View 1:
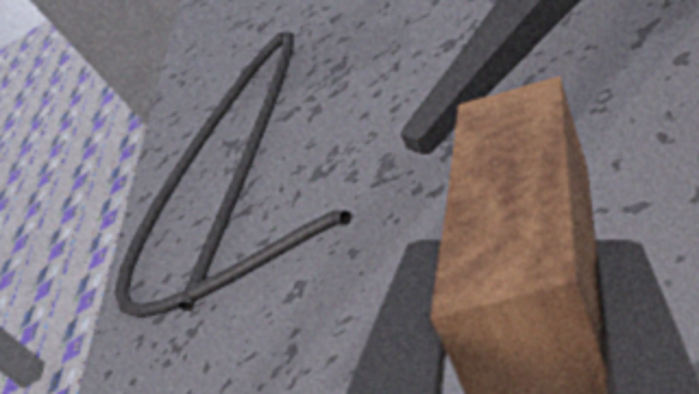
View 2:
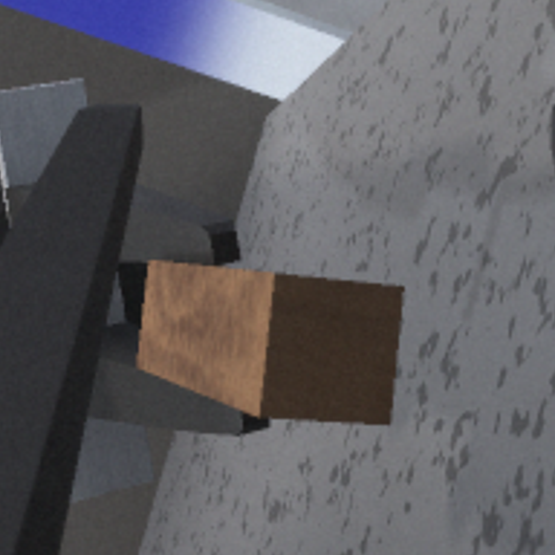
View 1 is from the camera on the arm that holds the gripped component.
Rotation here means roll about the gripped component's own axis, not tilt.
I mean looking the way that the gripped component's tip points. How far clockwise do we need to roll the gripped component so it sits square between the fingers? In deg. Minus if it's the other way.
17.1
